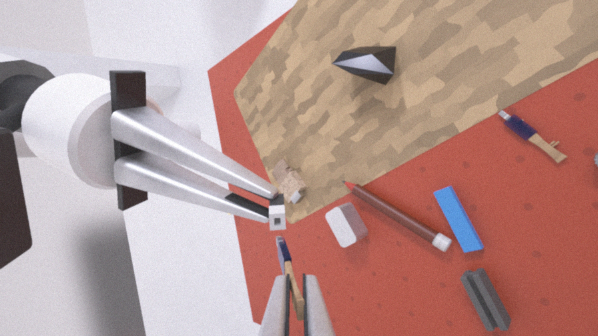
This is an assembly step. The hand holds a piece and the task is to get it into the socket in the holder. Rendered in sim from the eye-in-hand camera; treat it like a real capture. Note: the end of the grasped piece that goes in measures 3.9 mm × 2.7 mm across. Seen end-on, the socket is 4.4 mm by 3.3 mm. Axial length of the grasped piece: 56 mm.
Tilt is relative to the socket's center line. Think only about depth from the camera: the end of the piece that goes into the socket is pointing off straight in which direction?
Away from the camera

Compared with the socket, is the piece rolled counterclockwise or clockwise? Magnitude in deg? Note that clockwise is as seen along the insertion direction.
Unclear from this view: somewhere between 31° clockwise and 4° counterclockwise. I'd look again from closer, or from another side.

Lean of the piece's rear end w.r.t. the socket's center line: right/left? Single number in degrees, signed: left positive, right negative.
-7

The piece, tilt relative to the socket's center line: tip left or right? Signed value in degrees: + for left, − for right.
7

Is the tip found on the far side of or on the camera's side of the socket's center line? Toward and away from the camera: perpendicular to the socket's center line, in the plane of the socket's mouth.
far side

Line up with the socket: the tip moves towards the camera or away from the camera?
towards

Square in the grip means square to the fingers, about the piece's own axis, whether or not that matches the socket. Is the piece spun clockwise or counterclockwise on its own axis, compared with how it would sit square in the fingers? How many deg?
Can't tell exactly from this view: somewhere between 23° clockwise and 11° counterclockwise. I'd look again from closer, or from another side.
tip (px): (278, 239)
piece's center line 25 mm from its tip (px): (286, 263)
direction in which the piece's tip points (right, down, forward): [-0.20, -0.17, 0.97]
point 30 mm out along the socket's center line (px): (278, 257)
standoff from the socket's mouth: 0.5 mm
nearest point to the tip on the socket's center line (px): (277, 222)
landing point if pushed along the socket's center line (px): (278, 238)
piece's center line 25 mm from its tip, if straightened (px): (279, 270)
